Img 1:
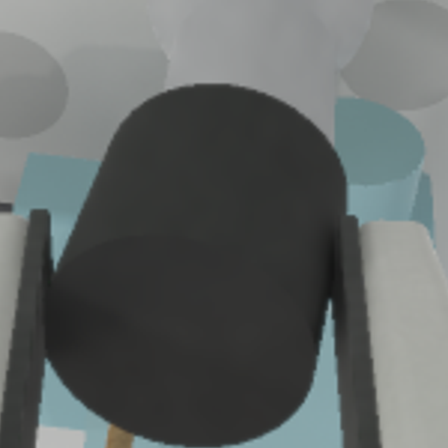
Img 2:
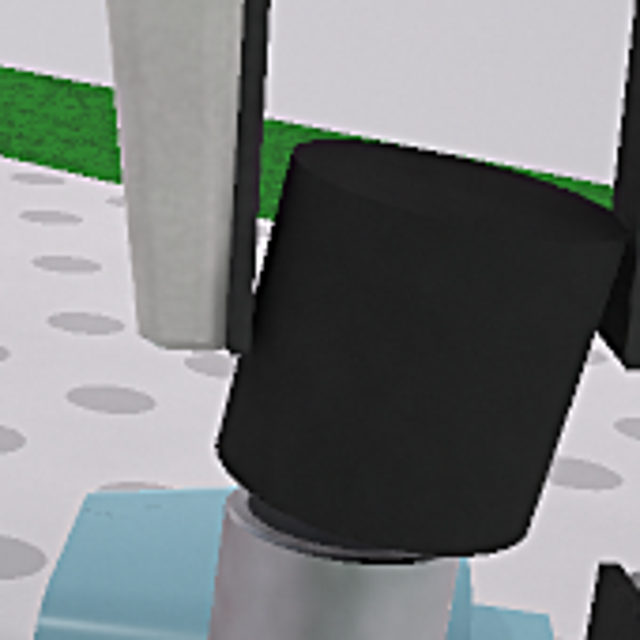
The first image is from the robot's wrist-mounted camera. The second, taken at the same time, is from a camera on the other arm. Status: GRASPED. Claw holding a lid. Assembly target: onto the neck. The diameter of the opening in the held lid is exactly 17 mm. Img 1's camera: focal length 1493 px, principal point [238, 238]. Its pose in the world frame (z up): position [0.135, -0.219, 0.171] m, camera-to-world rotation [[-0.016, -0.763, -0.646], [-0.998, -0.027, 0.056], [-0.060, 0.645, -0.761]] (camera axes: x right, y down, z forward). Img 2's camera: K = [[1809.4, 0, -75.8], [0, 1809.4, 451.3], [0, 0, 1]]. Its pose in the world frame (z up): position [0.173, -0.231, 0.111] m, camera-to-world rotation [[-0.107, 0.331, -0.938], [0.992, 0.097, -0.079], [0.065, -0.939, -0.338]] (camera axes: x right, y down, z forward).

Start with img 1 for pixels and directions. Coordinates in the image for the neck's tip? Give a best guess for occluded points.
[242, 181]
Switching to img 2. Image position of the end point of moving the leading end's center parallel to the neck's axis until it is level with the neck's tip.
[363, 523]
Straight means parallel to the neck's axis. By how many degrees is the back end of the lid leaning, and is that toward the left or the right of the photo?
7°, toward the right.
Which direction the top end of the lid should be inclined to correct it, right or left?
It should be inclined to the left.
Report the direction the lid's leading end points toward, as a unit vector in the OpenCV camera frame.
[-0.17, 0.91, 0.39]
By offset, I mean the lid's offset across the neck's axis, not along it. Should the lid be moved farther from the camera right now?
Yes
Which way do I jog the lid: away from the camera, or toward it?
away
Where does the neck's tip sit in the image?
[343, 513]
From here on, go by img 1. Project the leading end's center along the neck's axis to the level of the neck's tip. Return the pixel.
[228, 167]
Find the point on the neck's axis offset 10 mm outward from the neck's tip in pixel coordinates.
[235, 253]
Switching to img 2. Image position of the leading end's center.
[369, 484]
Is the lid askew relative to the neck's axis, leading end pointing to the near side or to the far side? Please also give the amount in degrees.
1° to the far side
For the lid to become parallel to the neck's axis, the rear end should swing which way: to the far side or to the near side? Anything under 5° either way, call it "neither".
neither
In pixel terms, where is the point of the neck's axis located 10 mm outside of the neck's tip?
[364, 378]
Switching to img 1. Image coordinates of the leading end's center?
[226, 187]
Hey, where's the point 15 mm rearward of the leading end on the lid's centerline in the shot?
[192, 295]
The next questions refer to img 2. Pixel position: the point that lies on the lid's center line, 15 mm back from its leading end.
[430, 280]
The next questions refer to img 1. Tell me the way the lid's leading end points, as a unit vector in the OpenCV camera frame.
[0.17, -0.60, 0.78]
